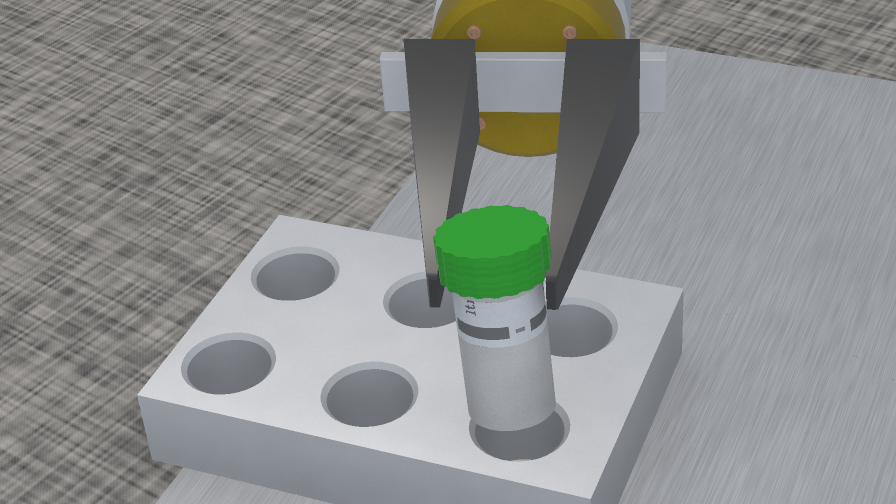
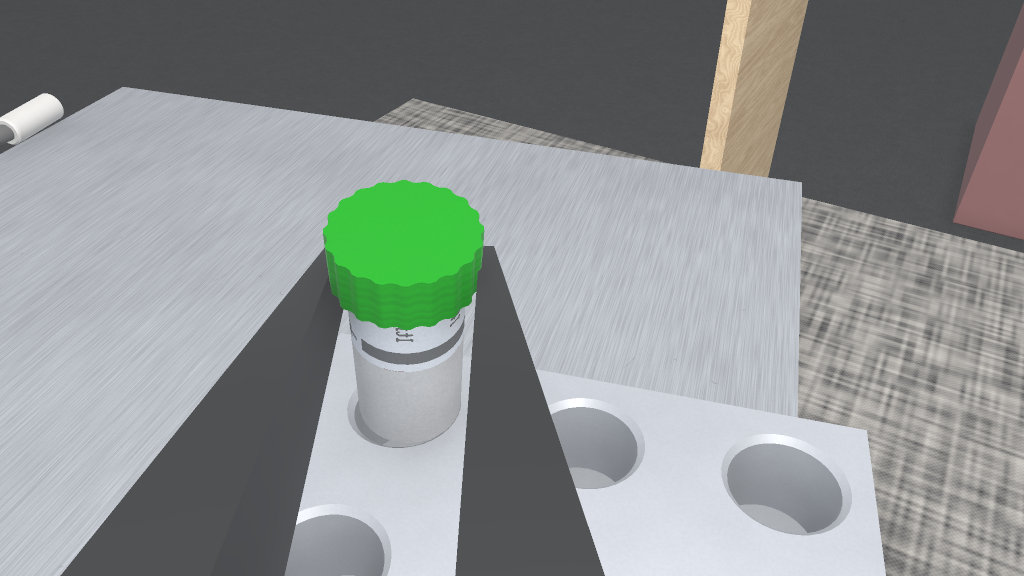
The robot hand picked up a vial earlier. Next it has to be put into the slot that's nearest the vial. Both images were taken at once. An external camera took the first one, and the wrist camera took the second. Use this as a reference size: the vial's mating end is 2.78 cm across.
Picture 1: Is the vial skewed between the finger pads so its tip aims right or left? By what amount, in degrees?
right, 4 deg
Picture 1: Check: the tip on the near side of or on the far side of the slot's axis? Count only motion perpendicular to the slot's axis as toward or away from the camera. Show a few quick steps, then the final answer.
Picture 1: tip at [512, 408], slot at [519, 426]
Picture 2: tip at [410, 402], slot at [404, 404]
Let g be the gap along the axis, d the offset away from picture 1's camera, and s the offset to the right in picture 1
s ≈ -2.0 mm
In picture 1 it looks 5.5 mm out along the axis: 0.74 g + 0.68 d = 5.5
In picture 2 it looks 0.4 mm out along the axis: 0.7 g - 0.71 d + 0.06 s = 0.4
Solving: g = 4.3 mm, d = 3.5 mm
Final answer: far side
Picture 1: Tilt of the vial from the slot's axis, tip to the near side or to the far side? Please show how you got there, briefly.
Tip at [512, 408]
50 mm back along its center line: [495, 270]
If it were straight, that would be at [505, 283]
The difference has a component of 15.6 px to the far side
At about 2.03 px/mm, that's 15.6 / 2.03 = 7.7 mm
Its rear end leans asin(7.7 / 50) = 9° that way, so its tip points to the near side
Final answer: near side
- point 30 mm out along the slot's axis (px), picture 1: [515, 353]
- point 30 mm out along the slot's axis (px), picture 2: [394, 322]
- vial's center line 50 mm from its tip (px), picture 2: [406, 273]
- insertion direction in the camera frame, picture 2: [0.00, 0.80, 0.60]
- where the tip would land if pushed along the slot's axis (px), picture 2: [411, 412]
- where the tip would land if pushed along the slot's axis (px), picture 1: [512, 418]
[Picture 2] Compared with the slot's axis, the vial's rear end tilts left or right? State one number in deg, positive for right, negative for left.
3
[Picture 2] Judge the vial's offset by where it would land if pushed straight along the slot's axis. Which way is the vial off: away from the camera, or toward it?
toward
